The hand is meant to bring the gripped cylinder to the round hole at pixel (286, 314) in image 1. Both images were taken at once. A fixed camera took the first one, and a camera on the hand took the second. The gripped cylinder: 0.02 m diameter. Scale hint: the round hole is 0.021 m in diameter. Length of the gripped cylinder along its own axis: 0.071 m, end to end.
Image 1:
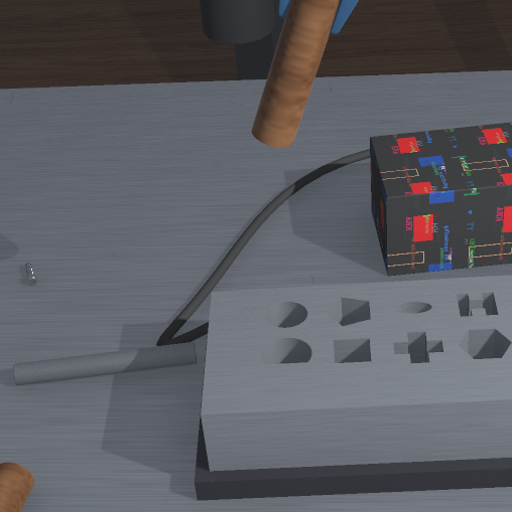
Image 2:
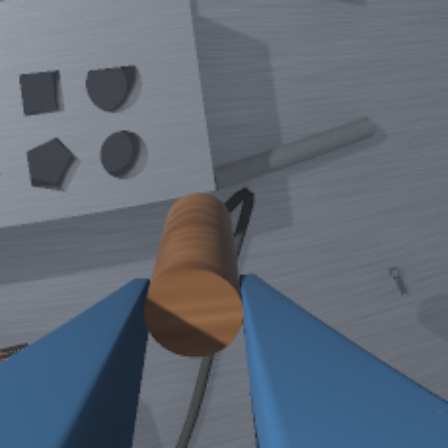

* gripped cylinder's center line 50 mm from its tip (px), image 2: (195, 279)
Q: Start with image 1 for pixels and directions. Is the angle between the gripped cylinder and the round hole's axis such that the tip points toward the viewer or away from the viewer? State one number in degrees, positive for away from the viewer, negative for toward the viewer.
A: 0
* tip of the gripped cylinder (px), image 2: (199, 224)
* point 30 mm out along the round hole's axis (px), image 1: (282, 265)
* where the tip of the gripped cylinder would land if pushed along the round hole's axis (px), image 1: (286, 298)
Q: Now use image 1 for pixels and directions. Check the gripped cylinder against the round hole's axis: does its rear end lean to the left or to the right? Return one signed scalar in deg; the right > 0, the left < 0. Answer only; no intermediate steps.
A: +20
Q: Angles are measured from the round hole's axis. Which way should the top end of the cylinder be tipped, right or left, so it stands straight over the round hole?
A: It should be tipped left.
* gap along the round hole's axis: 9.2 cm
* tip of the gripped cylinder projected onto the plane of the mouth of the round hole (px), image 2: (128, 185)
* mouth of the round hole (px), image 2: (124, 155)
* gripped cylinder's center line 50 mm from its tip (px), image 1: (304, 34)
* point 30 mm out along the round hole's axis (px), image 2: (141, 161)
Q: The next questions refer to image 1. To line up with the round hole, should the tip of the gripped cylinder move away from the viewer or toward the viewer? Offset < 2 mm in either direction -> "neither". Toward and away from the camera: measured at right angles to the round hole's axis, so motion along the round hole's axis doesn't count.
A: toward
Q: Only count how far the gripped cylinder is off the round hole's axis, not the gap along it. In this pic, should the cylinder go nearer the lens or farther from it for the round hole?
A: Nearer
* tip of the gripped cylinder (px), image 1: (272, 136)
